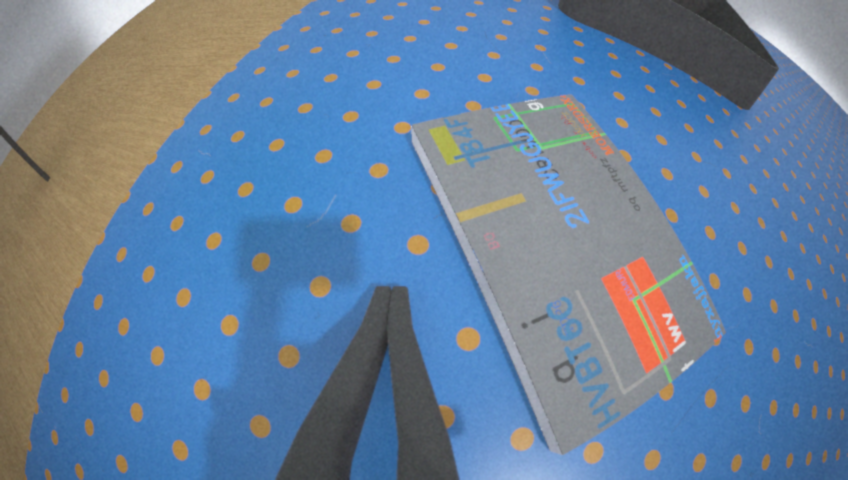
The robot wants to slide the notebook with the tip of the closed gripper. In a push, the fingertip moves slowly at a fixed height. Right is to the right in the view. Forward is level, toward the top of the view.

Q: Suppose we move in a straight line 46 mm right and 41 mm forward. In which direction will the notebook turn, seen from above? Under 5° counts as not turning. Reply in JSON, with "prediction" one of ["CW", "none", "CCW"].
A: {"prediction": "CW"}

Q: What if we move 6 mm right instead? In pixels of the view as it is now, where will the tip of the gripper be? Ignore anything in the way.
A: (410, 299)

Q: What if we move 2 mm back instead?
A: (391, 304)

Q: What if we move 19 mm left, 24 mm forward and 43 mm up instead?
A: (315, 169)

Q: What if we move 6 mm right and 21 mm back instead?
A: (408, 358)

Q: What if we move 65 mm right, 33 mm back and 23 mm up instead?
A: (609, 378)
